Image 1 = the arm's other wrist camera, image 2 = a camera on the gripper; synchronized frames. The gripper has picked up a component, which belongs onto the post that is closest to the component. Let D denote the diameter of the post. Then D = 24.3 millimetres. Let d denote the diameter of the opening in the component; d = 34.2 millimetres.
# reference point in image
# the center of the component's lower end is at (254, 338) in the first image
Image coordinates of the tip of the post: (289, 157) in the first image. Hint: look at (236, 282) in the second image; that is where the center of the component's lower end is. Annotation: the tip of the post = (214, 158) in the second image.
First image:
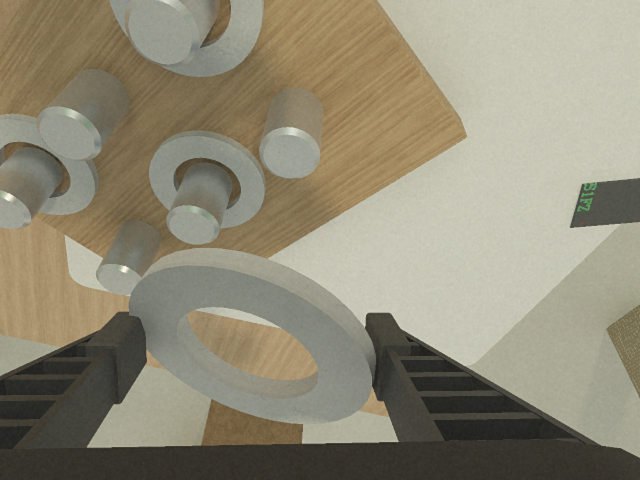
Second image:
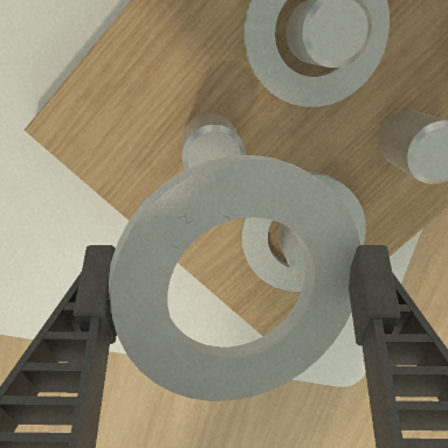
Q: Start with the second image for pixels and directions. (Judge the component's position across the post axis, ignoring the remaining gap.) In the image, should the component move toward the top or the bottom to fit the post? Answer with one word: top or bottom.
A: top
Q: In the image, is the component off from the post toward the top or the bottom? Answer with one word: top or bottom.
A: bottom
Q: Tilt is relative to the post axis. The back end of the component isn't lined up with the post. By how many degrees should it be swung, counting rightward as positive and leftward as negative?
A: -13°
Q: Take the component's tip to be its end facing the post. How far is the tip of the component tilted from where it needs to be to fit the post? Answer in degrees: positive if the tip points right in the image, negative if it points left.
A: -13°
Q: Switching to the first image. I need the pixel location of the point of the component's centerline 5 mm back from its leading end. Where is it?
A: (246, 356)
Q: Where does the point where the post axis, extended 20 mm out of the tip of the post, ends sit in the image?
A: (284, 188)
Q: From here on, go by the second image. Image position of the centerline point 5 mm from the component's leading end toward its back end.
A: (243, 291)
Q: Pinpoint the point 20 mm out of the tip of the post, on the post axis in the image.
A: (217, 170)
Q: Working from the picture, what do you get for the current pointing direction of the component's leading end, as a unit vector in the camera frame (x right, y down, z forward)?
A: [-0.27, -0.40, 0.88]
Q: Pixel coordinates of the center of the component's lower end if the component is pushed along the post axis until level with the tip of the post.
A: (214, 184)
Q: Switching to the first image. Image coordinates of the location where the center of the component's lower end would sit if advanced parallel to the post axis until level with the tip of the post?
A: (289, 135)
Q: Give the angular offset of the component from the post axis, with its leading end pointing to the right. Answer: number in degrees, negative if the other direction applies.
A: +13
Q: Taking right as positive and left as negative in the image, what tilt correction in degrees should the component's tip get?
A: -13°
